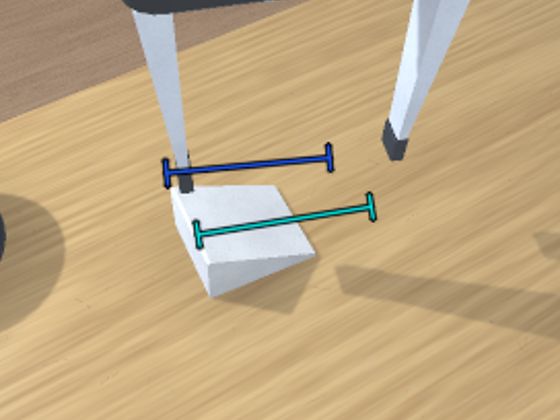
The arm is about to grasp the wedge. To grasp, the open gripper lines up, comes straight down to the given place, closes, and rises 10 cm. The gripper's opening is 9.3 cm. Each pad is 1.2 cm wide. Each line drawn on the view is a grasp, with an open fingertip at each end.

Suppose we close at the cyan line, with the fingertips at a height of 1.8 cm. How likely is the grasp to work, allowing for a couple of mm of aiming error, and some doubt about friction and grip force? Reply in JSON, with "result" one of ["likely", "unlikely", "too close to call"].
{"result": "unlikely"}
